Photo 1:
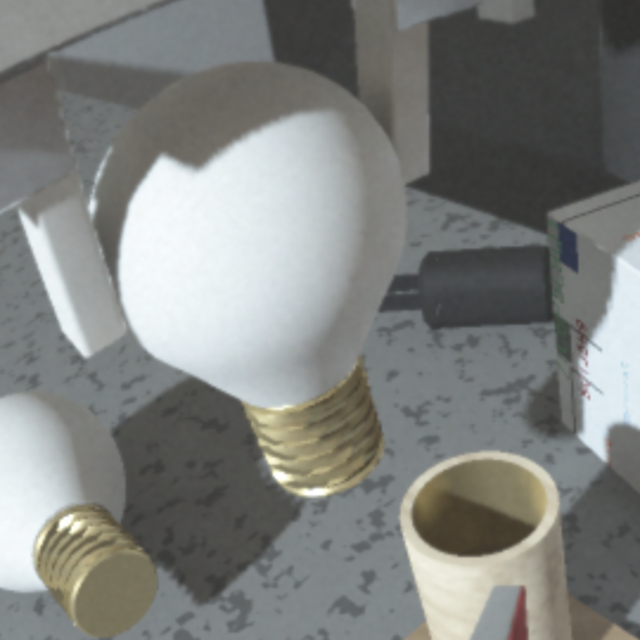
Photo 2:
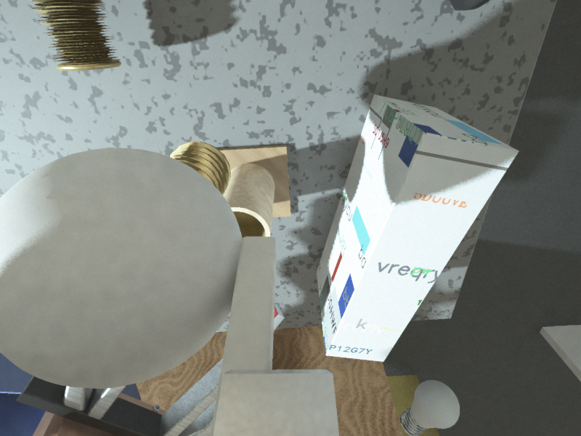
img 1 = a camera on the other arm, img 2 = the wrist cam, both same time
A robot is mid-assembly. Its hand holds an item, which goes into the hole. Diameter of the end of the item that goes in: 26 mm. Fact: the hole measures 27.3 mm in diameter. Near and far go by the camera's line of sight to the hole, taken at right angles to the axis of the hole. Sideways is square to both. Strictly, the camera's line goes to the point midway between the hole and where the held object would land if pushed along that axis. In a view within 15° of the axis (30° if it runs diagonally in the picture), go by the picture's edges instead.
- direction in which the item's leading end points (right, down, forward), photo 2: [0.05, -0.54, 0.84]
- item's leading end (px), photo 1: [329, 456]
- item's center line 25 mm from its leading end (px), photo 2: [181, 197]
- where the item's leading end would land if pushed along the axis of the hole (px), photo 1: [330, 459]
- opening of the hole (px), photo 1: [478, 505]
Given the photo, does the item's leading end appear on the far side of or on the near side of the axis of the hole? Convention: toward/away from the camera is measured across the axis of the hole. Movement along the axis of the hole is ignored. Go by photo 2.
near side
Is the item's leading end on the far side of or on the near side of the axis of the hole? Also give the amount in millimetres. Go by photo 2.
27 mm to the near side
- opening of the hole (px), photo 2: [238, 234]
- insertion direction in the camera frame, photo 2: [0.00, -0.54, 0.84]
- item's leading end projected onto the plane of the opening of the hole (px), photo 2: [202, 168]
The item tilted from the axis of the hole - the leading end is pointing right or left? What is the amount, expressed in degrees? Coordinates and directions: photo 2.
3° right
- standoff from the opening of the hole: 1 mm
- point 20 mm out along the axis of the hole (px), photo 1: [465, 429]
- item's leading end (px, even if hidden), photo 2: [202, 169]
